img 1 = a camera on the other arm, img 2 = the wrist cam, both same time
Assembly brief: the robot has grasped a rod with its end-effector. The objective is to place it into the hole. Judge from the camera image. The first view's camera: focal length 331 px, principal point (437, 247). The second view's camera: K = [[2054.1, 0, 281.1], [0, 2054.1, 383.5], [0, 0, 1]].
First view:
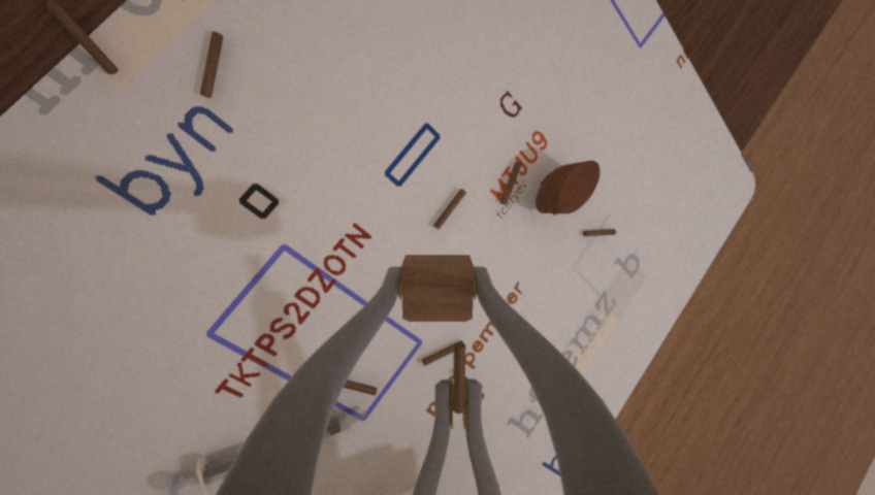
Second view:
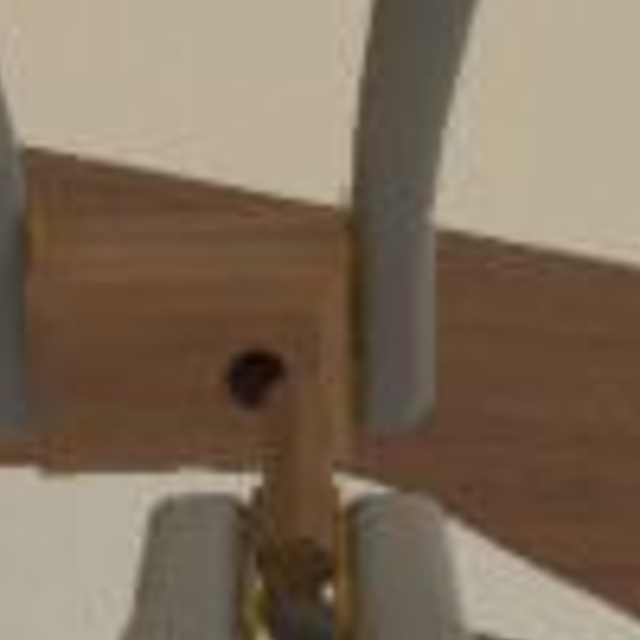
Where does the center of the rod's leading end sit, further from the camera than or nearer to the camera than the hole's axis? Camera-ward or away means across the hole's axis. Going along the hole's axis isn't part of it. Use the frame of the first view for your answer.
nearer

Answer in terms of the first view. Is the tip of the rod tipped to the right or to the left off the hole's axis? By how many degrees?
0°

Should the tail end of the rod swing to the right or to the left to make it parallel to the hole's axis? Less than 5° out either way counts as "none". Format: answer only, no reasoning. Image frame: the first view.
none

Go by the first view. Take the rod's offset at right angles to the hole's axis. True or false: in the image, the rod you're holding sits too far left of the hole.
False

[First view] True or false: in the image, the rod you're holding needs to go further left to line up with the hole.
True

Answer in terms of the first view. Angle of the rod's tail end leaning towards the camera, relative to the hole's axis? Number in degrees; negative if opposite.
0
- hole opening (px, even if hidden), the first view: (451, 315)
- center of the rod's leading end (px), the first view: (459, 344)
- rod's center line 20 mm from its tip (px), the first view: (459, 387)
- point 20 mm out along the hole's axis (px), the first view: (451, 359)
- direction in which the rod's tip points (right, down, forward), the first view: [0.00, -0.97, -0.23]
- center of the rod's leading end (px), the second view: (296, 402)
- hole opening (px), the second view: (256, 380)
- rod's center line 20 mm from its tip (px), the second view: (296, 501)
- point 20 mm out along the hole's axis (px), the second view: (251, 468)
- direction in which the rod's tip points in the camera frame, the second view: [0.01, -0.32, 0.95]
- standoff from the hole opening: 11.8 mm
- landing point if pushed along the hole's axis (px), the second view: (296, 354)
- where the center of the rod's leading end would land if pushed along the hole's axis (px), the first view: (460, 317)
